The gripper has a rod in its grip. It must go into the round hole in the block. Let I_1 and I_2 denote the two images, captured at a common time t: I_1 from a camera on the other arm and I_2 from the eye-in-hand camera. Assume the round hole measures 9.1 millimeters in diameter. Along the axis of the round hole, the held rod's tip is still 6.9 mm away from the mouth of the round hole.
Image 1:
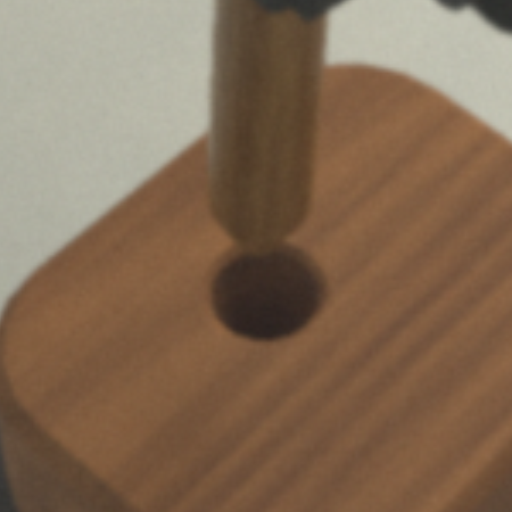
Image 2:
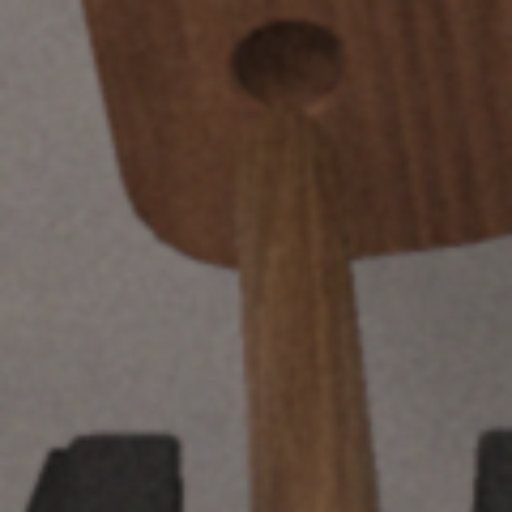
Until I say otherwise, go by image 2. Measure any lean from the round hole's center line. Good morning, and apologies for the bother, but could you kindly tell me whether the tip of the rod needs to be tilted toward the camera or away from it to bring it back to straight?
Toward

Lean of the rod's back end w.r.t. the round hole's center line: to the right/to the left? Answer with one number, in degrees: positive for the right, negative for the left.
+1

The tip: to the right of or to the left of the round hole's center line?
left
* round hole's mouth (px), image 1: [264, 290]
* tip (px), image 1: [257, 235]
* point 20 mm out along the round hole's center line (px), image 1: [262, 138]
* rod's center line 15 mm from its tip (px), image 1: [264, 115]
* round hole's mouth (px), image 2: [289, 70]
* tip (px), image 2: [283, 122]
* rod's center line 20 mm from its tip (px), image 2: [296, 282]
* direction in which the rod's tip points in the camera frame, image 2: [-0.05, -0.44, 0.90]
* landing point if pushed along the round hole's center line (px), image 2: [280, 71]
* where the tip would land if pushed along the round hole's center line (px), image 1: [258, 285]

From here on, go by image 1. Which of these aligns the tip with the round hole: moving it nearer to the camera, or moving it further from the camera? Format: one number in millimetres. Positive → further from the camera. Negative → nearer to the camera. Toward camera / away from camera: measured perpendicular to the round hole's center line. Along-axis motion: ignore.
-0.5

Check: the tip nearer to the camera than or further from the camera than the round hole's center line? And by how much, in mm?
0.5 mm further
